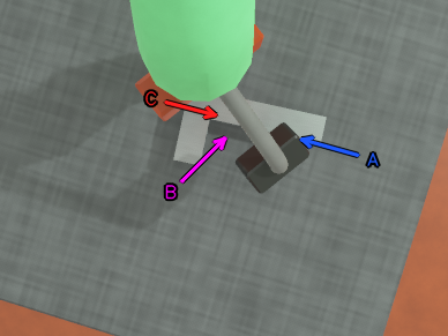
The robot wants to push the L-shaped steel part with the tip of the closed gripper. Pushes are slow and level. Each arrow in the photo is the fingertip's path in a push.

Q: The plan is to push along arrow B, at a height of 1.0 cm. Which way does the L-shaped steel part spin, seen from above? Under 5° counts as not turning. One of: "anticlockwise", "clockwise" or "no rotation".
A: no rotation
